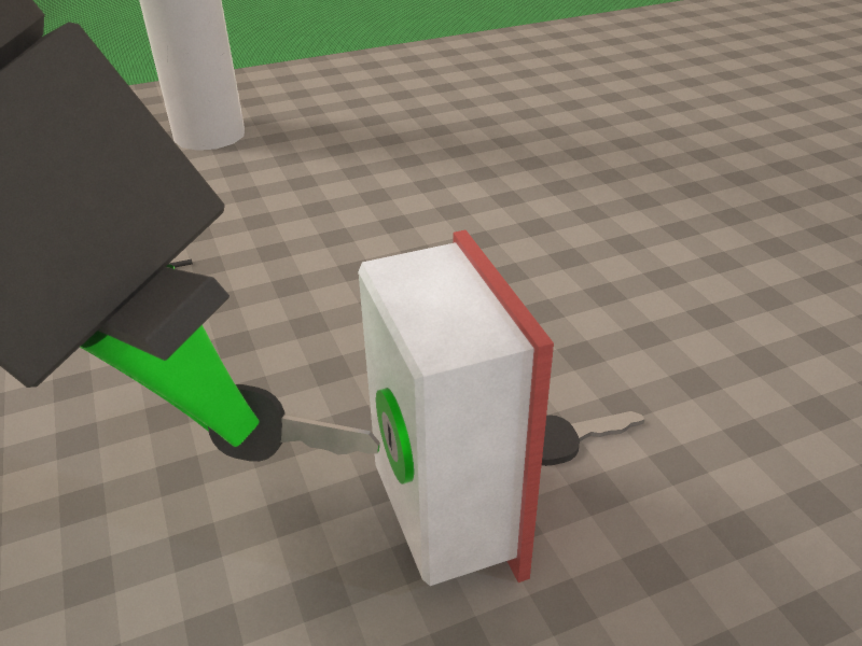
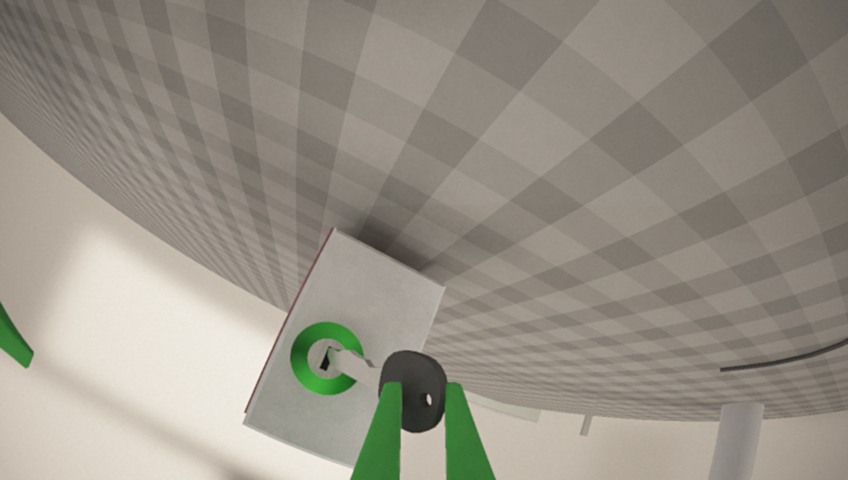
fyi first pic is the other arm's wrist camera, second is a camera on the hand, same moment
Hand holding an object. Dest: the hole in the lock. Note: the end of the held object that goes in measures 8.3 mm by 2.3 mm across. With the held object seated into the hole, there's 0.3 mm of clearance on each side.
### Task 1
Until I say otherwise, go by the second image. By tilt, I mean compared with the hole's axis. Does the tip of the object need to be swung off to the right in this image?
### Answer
Yes.
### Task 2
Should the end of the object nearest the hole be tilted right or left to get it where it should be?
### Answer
right
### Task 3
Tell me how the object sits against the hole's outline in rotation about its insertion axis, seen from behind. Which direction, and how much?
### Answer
Counterclockwise, 19.8 degrees
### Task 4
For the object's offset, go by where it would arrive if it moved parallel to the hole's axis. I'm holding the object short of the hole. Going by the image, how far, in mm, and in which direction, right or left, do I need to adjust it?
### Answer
0.6 mm, left
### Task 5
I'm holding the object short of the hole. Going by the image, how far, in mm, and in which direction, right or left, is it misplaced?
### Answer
0.6 mm, right
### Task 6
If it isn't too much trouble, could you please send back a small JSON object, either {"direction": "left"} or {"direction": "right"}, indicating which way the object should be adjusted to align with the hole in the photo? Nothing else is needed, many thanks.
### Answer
{"direction": "left"}
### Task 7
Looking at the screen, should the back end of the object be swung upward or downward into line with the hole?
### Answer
upward
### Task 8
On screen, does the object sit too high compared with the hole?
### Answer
Yes
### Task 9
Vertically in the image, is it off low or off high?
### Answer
High
